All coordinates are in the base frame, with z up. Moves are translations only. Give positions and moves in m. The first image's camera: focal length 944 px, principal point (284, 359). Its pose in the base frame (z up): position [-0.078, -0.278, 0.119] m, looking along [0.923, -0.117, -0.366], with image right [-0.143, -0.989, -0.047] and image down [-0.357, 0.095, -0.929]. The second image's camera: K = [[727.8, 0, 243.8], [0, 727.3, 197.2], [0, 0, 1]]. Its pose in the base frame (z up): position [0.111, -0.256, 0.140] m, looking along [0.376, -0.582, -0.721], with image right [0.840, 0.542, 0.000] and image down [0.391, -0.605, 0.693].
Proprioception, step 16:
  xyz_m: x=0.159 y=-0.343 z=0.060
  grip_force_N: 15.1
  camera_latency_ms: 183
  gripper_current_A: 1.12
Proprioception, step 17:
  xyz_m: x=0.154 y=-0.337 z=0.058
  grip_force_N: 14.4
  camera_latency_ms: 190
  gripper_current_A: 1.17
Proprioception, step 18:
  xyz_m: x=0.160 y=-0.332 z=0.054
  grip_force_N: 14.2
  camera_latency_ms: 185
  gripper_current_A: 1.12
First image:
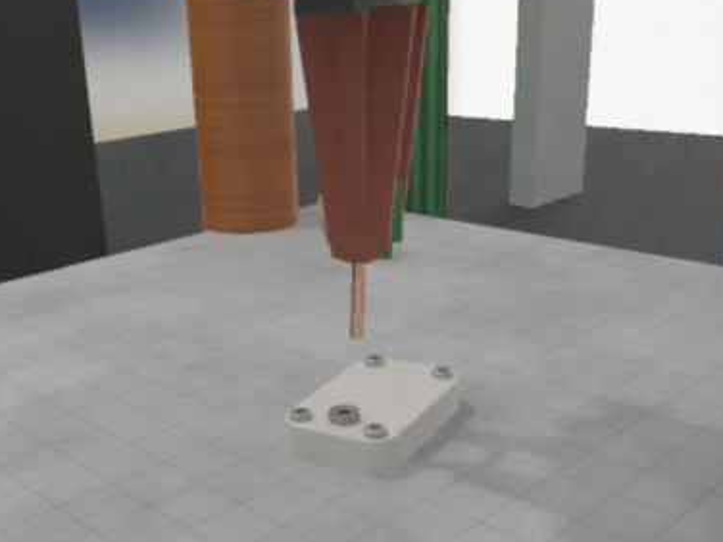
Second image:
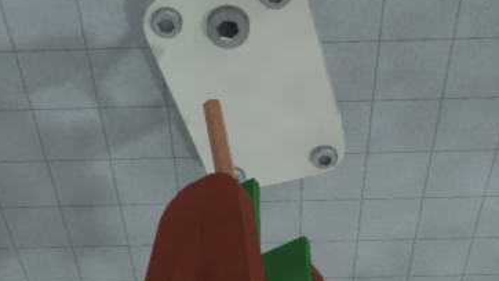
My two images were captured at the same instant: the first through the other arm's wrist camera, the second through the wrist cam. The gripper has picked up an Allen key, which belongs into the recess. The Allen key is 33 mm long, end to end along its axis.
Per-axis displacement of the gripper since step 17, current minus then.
x=0.006 y=0.005 z=-0.004

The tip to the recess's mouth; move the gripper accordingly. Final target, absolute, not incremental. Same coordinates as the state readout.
x=0.161 y=-0.328 z=0.033
